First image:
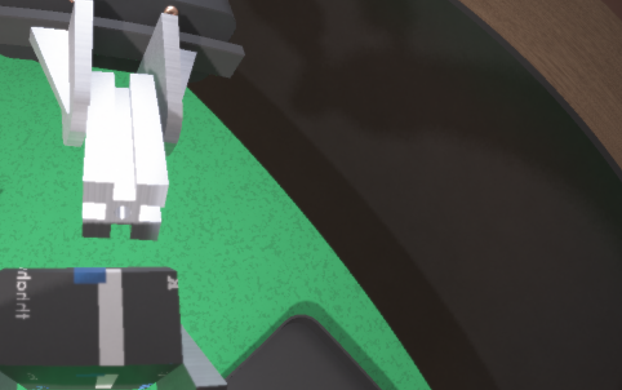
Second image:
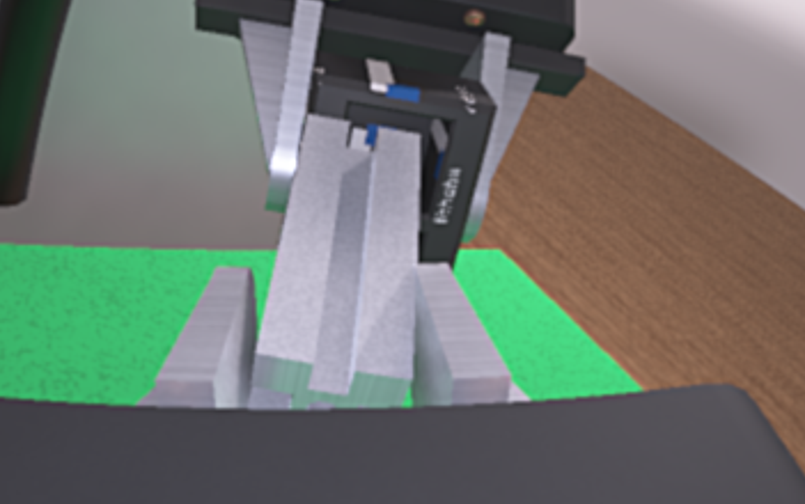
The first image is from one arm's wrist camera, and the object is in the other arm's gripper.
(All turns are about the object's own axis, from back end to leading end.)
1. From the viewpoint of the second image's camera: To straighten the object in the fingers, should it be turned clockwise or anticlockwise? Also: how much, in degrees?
anticlockwise, 9°
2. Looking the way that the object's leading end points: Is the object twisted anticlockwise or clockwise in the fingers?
clockwise
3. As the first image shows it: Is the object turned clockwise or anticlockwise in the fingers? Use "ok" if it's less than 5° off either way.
anticlockwise
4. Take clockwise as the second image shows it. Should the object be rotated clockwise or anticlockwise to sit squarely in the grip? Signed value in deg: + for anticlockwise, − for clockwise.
+9
